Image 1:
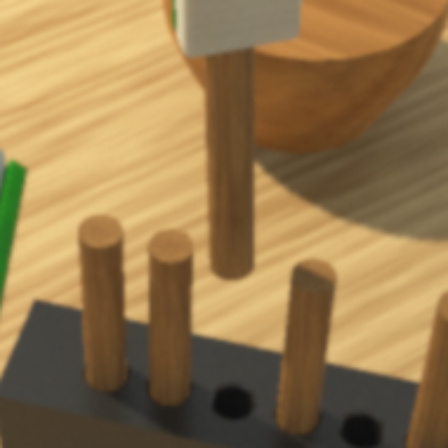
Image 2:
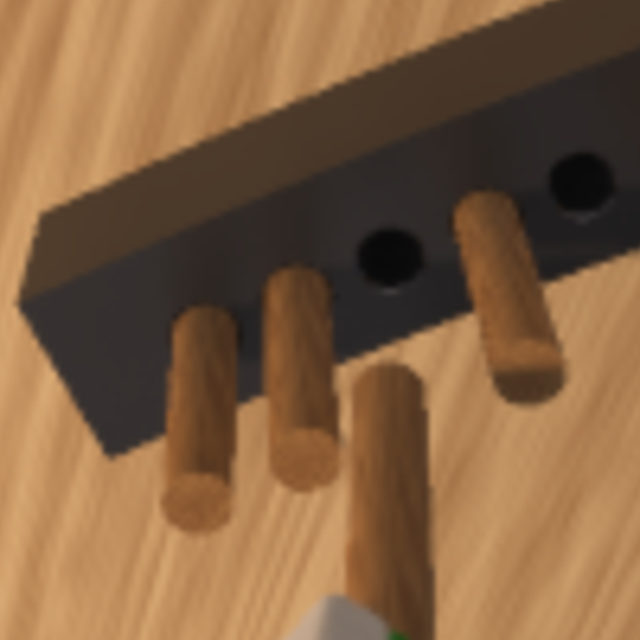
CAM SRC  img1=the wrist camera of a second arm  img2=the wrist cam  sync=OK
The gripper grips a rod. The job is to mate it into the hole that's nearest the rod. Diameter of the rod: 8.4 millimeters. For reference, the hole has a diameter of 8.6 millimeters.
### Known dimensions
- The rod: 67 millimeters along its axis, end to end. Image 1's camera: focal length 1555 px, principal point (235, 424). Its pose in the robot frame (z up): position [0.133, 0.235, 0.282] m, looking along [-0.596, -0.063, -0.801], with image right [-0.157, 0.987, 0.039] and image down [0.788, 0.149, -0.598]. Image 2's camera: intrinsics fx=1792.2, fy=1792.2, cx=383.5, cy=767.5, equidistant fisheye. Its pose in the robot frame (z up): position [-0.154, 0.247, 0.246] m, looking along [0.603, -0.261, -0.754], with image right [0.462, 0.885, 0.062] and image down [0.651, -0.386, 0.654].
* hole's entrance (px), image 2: (391, 259)
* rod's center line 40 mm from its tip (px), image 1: (229, 92)
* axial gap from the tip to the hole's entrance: 38.2 mm
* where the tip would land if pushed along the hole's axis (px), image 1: (225, 391)
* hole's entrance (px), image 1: (233, 401)
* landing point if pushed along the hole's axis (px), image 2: (370, 254)
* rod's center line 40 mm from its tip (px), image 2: (390, 598)
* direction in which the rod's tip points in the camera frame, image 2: [0.00, -0.65, 0.76]
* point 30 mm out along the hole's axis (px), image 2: (408, 366)

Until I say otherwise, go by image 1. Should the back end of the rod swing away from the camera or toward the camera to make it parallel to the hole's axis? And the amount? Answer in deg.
toward, 2°

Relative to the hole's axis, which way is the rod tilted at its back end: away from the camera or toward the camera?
away
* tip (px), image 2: (389, 394)

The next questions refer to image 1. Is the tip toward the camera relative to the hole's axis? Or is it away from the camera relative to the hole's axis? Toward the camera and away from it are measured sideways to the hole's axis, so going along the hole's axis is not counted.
away

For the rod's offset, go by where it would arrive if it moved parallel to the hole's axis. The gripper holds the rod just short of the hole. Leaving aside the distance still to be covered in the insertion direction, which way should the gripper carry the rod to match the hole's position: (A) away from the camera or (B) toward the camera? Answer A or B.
B

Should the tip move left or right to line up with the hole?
right

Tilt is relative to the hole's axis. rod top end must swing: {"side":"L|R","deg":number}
{"side":"R","deg":3}

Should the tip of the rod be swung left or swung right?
It should be swung left.
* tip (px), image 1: (232, 264)
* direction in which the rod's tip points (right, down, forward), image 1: [0.01, 0.63, 0.78]
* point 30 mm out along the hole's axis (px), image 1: (239, 304)

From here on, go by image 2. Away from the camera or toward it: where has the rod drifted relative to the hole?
Toward it

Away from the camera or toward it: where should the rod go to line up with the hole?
Away from it
